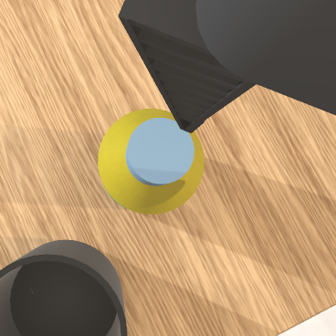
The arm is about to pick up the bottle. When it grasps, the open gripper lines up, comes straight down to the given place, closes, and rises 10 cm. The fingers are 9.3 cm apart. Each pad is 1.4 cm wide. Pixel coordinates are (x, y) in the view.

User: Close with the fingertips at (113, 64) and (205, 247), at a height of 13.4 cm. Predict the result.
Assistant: It's held firmly, and lifts cleanly.
